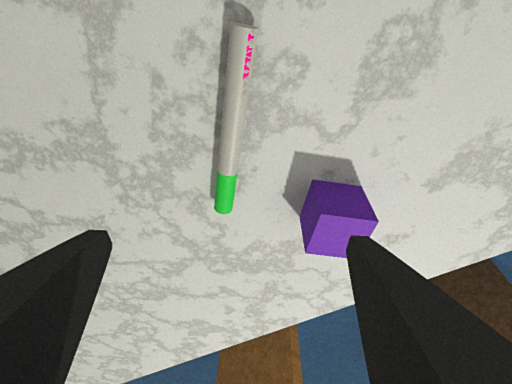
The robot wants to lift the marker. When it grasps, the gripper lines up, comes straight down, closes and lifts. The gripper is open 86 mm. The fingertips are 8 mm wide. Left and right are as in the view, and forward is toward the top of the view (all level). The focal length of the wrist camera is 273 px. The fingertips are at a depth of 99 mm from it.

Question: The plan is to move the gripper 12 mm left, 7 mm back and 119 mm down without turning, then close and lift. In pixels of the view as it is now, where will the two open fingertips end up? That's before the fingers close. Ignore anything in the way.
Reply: (169, 122) and (288, 124)

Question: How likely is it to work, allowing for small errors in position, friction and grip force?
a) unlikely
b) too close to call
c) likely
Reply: c

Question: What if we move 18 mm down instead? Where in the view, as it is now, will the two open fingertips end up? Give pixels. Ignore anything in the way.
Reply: (129, 204) and (337, 209)

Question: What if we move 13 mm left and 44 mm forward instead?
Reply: (8, 121) and (334, 128)
